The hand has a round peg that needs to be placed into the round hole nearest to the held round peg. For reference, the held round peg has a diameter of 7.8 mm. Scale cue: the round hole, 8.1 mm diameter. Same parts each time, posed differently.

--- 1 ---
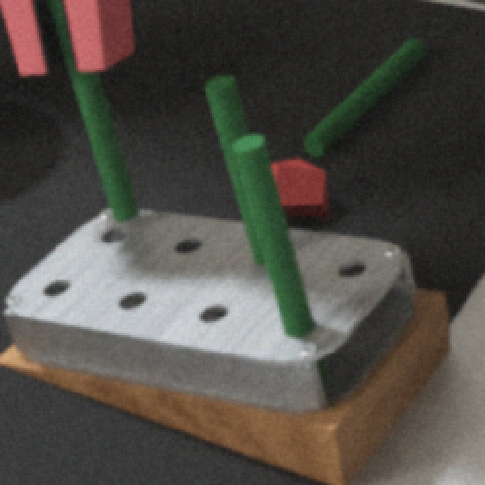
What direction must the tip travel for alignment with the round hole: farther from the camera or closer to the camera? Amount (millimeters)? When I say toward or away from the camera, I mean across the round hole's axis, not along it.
closer, 2 mm
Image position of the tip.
[127, 216]
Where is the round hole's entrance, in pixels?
[114, 235]

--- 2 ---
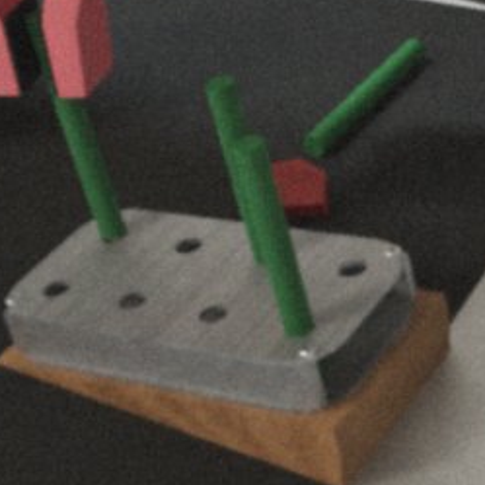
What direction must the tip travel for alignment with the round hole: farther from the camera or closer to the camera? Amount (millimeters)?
0 mm
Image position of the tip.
[114, 233]
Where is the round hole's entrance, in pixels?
[114, 235]

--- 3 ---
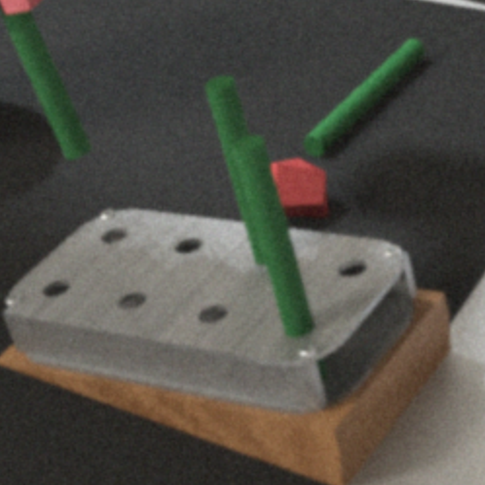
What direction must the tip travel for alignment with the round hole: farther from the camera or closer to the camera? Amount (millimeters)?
farther, 3 mm
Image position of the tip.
[79, 152]
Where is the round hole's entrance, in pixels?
[114, 235]

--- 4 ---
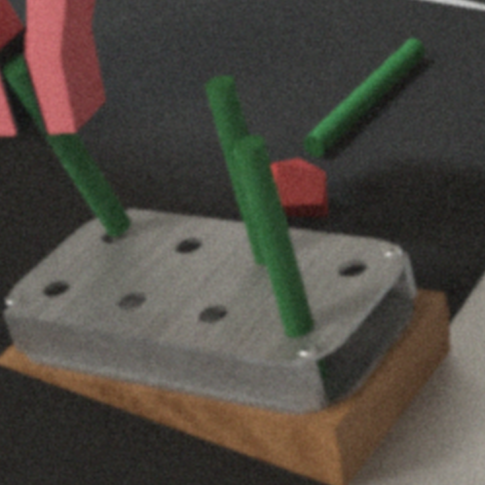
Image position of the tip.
[118, 225]
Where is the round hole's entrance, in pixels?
[114, 235]
